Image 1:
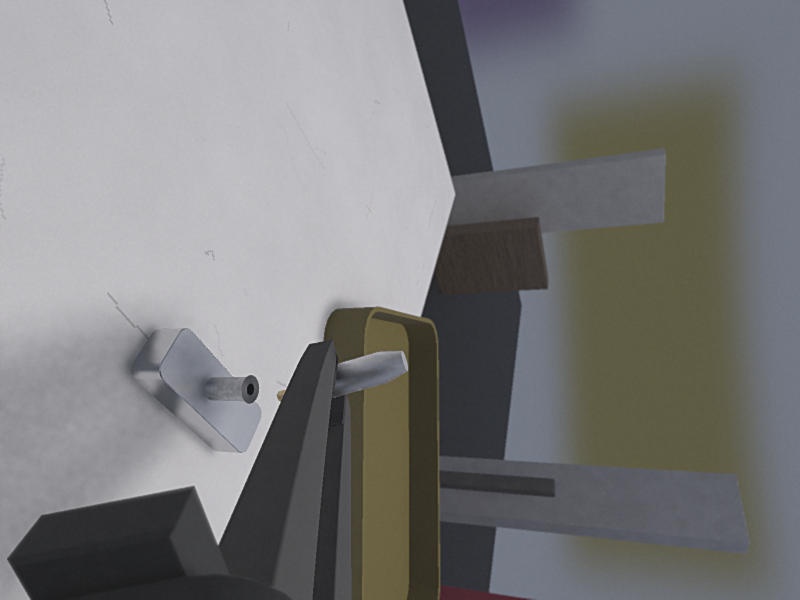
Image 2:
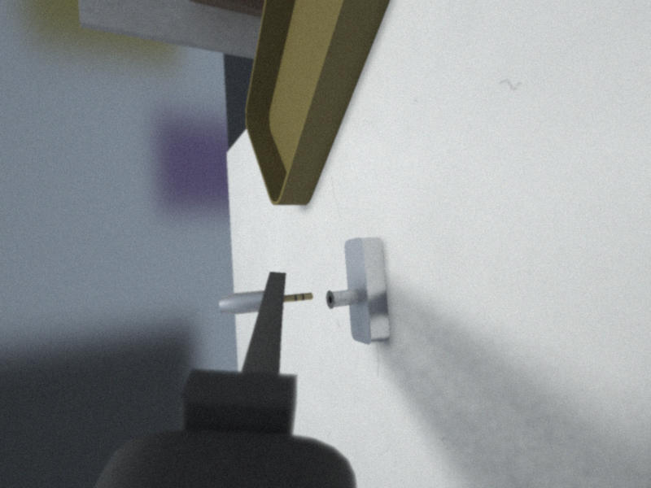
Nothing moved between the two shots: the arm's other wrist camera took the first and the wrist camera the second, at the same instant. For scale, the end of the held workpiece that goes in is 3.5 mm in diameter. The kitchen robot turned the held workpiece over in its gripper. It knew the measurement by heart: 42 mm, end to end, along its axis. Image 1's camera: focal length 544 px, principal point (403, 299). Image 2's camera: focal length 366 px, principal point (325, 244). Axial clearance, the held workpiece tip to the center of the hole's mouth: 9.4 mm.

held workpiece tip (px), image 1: (278, 397)
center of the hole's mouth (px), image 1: (250, 389)
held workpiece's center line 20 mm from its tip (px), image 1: (336, 380)
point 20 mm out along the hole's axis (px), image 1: (304, 390)
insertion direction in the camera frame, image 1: [-0.93, 0.05, 0.36]
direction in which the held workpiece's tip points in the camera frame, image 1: [-0.95, 0.29, 0.15]
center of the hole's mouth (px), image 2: (330, 299)
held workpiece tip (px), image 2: (312, 295)
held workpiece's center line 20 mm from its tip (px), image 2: (270, 300)
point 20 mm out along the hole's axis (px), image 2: (291, 304)
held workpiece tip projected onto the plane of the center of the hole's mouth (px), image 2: (330, 293)
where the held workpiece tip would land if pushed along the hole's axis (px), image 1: (253, 396)
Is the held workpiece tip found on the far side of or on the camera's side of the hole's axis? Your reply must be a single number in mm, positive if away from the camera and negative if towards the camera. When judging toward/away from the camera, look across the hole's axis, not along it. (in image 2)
-1.2
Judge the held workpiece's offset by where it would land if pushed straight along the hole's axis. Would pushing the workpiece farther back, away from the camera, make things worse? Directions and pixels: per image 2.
No
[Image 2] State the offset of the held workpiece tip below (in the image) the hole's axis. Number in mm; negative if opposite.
-2.8
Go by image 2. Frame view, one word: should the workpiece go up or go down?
down
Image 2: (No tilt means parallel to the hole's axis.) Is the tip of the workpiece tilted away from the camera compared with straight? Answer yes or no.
no
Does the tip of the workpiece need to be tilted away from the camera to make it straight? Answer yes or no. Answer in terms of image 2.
yes
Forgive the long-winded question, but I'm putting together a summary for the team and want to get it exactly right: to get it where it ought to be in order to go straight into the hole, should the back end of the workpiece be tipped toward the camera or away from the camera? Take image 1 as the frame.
Toward
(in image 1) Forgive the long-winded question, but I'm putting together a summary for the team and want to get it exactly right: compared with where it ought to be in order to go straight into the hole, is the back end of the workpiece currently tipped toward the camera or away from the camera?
Away
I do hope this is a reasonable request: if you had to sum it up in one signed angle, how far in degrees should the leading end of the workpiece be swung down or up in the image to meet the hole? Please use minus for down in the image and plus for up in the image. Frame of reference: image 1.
+16°
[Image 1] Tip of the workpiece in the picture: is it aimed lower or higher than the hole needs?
lower
